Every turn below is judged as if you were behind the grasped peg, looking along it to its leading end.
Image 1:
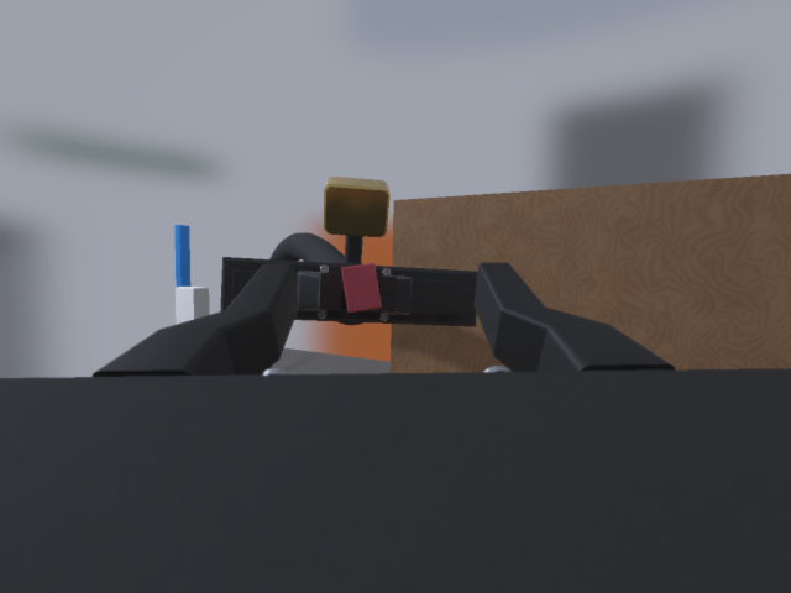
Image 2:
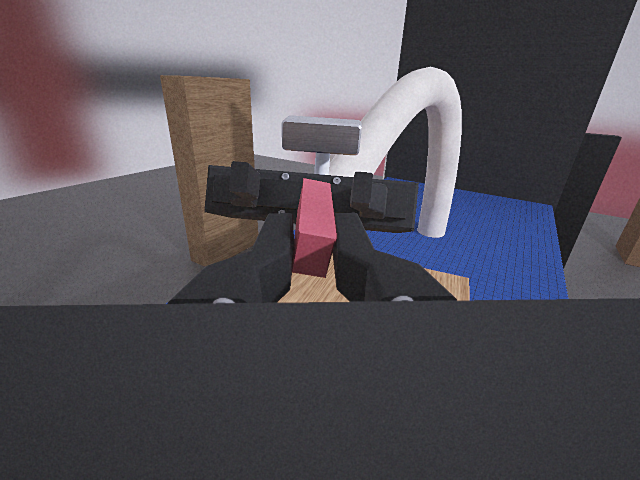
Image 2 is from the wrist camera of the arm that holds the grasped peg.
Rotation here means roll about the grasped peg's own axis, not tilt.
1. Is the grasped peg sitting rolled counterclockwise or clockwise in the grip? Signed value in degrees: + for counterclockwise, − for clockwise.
-12
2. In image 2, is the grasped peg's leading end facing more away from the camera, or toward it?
away
